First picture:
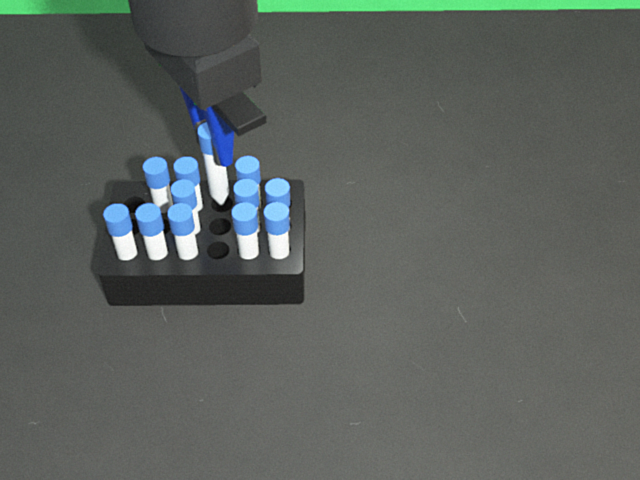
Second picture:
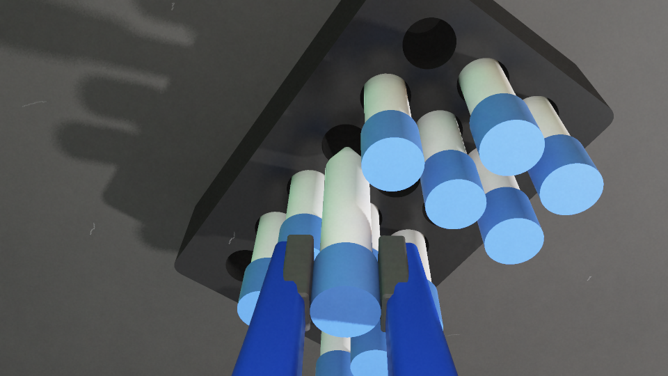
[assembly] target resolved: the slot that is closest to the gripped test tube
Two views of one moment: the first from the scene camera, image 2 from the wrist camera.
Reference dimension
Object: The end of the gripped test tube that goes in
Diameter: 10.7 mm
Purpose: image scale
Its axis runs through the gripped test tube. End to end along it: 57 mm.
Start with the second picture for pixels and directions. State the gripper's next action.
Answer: It's lined up and straight, so guide it straight in.
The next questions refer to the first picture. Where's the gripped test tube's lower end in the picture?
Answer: [221, 202]
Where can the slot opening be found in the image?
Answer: [222, 203]
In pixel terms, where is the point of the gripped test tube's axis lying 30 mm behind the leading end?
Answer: [215, 166]
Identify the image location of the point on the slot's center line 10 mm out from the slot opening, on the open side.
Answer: [220, 192]
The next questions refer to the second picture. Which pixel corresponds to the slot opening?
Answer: [345, 145]
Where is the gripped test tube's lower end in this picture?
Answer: [347, 151]
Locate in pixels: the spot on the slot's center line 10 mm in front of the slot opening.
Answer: [345, 165]
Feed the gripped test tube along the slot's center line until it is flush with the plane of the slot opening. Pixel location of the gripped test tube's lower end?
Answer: [347, 148]
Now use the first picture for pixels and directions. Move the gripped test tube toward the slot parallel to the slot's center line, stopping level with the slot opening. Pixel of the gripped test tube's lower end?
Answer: [221, 204]
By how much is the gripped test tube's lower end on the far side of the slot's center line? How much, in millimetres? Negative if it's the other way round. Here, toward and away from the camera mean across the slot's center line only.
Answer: -0.6
